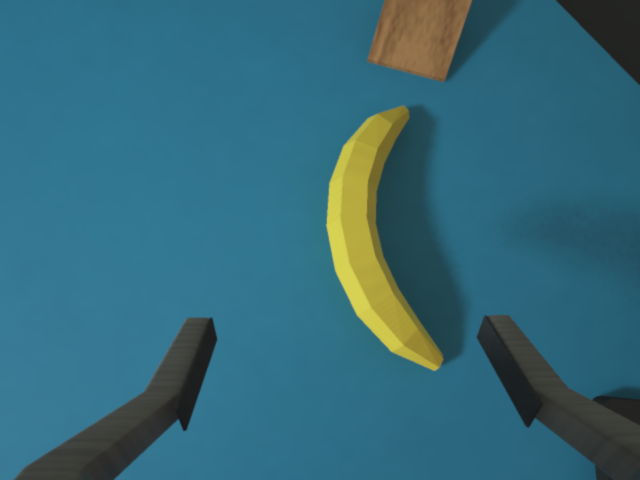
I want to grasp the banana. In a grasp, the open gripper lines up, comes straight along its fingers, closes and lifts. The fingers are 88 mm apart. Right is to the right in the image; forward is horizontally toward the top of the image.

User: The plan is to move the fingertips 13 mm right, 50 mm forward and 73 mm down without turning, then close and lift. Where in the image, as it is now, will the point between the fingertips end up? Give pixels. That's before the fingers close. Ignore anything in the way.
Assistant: (356, 238)

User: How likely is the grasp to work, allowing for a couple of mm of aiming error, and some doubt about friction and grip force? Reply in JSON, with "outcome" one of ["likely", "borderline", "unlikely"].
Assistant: {"outcome": "borderline"}

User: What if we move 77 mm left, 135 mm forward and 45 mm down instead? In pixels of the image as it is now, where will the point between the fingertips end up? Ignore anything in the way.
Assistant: (200, 79)

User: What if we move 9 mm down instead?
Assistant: (345, 326)
